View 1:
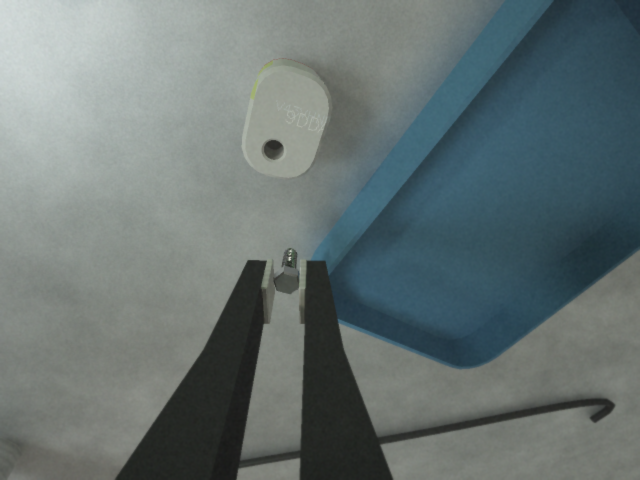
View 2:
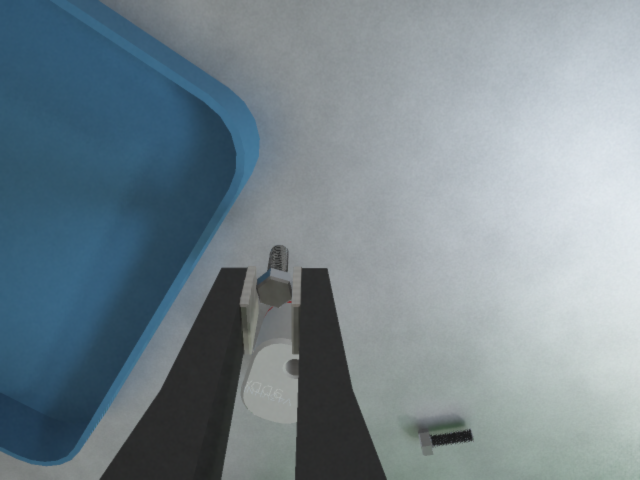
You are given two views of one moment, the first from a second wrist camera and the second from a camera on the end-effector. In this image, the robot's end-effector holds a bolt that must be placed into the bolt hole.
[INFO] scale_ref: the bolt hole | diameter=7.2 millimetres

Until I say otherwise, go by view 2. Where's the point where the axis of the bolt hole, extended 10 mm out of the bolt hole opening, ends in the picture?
(291, 388)
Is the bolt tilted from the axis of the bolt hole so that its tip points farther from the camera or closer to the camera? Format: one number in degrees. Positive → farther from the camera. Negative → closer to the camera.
-4
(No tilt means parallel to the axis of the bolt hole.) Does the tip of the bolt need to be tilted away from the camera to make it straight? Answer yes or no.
yes
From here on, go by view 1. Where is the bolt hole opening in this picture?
(274, 150)
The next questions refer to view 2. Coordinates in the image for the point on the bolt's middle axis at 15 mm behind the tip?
(276, 278)
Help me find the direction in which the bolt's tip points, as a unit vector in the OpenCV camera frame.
[-0.02, -0.47, 0.88]
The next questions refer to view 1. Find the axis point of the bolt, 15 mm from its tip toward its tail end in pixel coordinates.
(288, 273)
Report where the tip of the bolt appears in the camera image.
(290, 253)
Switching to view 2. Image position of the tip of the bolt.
(279, 252)
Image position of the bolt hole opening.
(295, 368)
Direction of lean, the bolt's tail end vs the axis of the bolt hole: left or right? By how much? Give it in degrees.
6° right
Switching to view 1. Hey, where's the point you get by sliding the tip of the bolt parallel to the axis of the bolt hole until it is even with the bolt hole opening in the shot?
(290, 253)
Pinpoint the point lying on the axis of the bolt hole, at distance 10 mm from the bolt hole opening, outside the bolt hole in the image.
(273, 160)
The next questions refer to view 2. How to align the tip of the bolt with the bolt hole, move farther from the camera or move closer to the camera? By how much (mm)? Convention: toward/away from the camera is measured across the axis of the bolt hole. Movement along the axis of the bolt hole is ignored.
43 mm farther
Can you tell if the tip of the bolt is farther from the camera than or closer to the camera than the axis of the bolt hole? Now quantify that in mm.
43 mm closer
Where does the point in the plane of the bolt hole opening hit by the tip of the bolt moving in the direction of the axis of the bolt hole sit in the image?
(279, 251)
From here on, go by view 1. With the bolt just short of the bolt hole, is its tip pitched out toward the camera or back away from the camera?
Back away from the camera
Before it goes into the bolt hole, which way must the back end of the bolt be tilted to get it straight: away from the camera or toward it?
The back end must be tilted 5° away from the camera.
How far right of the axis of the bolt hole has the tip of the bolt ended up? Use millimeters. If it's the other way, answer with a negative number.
5
